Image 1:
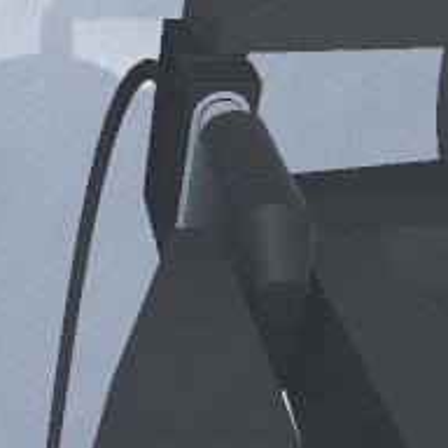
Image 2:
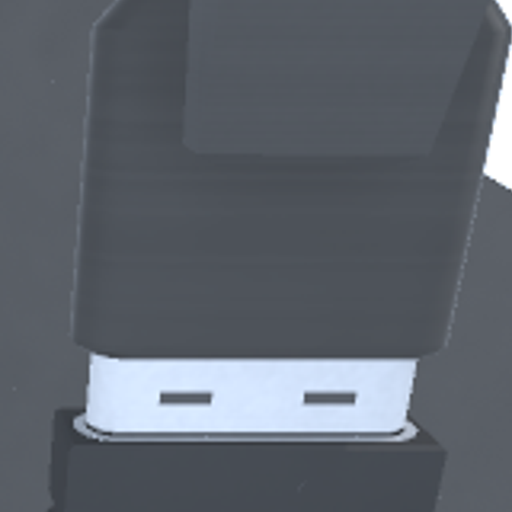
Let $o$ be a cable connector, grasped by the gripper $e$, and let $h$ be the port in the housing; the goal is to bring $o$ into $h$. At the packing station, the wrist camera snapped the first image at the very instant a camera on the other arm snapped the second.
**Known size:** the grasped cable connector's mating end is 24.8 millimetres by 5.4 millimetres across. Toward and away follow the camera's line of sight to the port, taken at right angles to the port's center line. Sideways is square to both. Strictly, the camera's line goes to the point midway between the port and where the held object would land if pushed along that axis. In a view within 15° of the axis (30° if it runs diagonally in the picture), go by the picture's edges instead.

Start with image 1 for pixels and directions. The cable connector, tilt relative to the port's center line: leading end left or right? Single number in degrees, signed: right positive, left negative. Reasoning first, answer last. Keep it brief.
Leading end at (210, 186)
30 mm back along its center line: (259, 325)
If it were straight, that would be at (261, 325)
The difference has a component of 1.5 px left
At about 9.52 px/mm, that's 1.5 / 9.52 = 0.2 mm
Its tail end leans asin(0.2 / 30) = 0° that way
Final answer: 0
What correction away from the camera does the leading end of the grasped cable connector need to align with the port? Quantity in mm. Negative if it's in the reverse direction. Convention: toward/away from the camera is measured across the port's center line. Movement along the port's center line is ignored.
0.0
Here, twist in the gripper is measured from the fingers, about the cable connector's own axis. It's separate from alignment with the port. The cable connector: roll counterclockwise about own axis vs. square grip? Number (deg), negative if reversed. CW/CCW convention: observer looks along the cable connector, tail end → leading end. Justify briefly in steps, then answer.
Across its leading end, its midline runs from (189, 186) to (230, 186)
Square in the fingers, that would run from (189, 186) to (230, 186)
So it's rolled about 0°
Final answer: 0
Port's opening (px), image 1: (209, 185)
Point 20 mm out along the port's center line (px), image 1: (241, 271)
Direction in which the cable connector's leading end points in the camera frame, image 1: [0.01, -0.61, 0.79]
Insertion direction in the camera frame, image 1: [0.00, -0.61, 0.79]
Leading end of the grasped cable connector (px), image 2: (243, 423)
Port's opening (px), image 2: (243, 426)
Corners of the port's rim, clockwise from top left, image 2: (82, 414), (387, 414), (412, 438), (93, 438)
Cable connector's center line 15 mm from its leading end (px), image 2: (271, 226)
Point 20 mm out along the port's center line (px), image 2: (282, 157)
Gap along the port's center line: 0.2 mm
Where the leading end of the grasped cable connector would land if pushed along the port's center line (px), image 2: (243, 425)
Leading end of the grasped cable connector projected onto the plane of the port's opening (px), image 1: (209, 185)
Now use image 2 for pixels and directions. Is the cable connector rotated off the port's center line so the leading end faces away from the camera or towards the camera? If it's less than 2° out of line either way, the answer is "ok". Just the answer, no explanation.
ok
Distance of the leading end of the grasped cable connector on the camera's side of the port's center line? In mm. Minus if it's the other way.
0.0
